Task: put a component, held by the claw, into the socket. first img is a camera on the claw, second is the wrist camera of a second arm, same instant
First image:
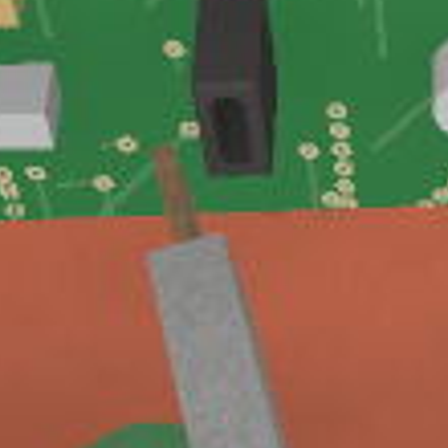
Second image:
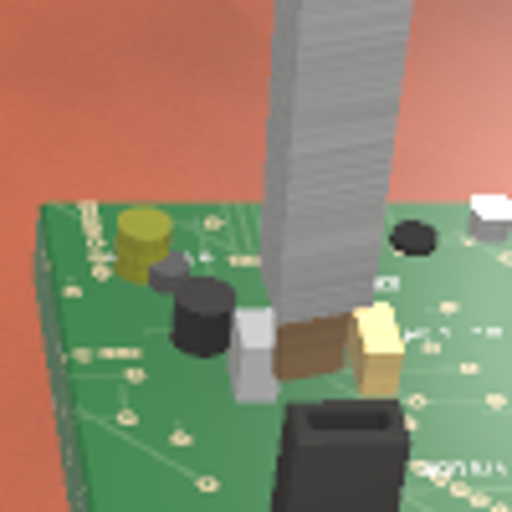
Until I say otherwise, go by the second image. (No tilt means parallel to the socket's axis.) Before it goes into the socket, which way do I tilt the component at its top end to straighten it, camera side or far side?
Far side
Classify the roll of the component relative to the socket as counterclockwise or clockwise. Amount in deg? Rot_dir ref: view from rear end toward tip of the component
counterclockwise, 7 degrees
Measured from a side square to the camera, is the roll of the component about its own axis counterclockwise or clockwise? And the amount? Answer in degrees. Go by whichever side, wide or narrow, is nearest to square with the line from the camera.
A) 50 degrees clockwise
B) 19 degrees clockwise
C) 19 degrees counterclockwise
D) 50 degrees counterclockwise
C
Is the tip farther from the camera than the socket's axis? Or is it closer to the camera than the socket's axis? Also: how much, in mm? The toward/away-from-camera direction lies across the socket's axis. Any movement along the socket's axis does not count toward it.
farther, 5 mm
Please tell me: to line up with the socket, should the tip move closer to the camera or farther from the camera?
closer
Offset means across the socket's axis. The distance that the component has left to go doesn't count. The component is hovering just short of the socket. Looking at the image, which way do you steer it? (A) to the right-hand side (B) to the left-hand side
A
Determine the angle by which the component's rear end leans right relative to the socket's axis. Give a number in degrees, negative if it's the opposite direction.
-2
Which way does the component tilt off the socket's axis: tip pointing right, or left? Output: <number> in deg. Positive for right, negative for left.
2
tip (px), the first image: (170, 169)
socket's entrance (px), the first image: (232, 133)
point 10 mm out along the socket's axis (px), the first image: (225, 215)
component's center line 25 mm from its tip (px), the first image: (227, 397)
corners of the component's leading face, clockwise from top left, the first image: (149, 147), (171, 140), (191, 190), (170, 196)
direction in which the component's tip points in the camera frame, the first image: [-0.26, -0.84, 0.48]
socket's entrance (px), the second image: (349, 418)
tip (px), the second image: (307, 369)
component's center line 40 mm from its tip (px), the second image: (336, 68)
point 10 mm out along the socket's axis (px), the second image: (364, 330)
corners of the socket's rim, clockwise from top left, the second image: (307, 409), (385, 408), (391, 427), (312, 428)
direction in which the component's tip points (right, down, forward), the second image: [-0.04, 0.62, 0.79]
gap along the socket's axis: 1 mm
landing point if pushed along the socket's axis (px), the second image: (306, 377)
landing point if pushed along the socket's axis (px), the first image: (171, 161)
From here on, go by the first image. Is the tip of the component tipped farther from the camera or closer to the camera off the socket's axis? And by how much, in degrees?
closer, 3 degrees
